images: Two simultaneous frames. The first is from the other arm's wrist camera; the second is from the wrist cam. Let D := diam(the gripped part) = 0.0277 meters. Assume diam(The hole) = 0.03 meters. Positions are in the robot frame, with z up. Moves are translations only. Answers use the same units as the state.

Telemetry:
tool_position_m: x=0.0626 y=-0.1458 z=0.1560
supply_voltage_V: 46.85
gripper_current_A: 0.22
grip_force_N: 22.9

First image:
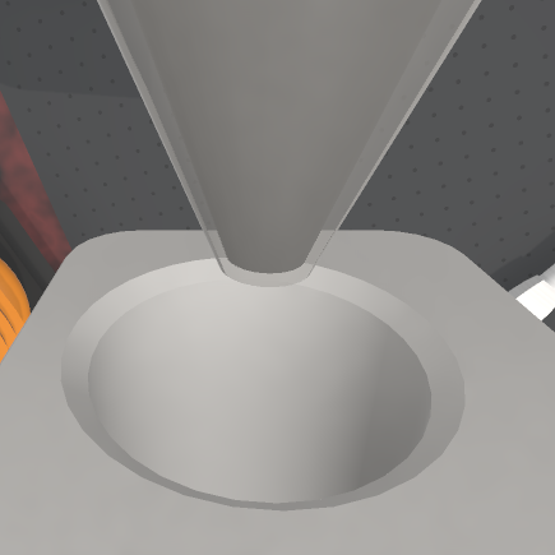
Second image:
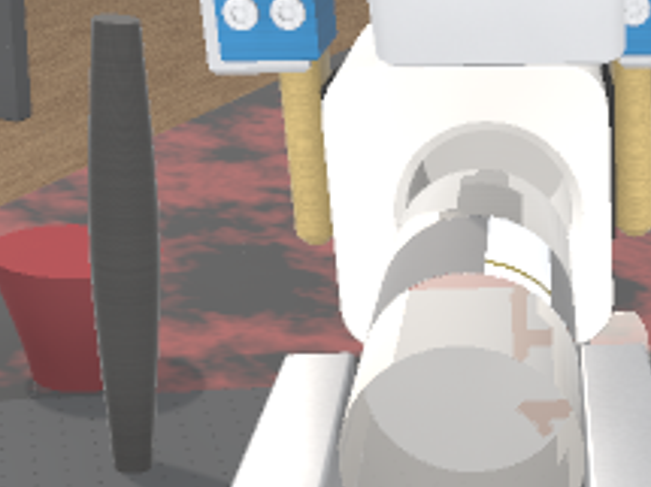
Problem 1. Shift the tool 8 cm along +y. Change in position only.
x=0.0000 y=0.0800 z=0.0000
